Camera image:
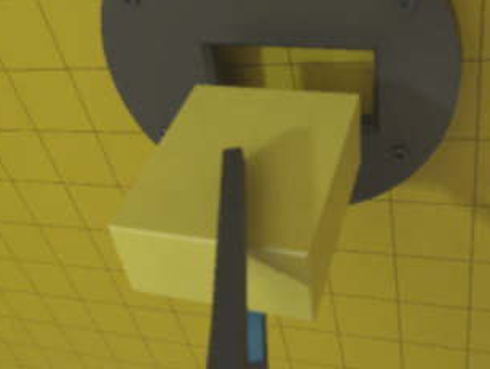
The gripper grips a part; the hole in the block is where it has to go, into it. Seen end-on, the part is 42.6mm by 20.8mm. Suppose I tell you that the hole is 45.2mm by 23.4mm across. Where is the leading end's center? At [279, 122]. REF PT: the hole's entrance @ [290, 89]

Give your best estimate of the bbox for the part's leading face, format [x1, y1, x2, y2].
[198, 85, 358, 158]
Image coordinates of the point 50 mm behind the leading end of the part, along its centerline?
[216, 263]
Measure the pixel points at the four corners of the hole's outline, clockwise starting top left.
[207, 48], [371, 54], [371, 129], [221, 118]
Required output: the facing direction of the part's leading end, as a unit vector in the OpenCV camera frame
[0.30, -0.69, 0.66]
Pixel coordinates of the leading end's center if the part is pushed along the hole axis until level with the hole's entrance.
[293, 89]
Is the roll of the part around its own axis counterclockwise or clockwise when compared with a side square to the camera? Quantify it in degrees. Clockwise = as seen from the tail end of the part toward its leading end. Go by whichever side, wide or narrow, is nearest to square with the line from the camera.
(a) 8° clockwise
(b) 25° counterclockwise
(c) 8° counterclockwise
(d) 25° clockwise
b
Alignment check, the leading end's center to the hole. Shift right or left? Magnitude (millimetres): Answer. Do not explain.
left, 0.9 mm
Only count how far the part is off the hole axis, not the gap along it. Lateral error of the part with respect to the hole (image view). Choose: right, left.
Right
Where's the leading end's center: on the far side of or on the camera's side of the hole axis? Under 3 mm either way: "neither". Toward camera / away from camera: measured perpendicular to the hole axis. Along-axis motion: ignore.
neither
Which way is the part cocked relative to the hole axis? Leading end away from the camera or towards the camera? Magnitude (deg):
0°
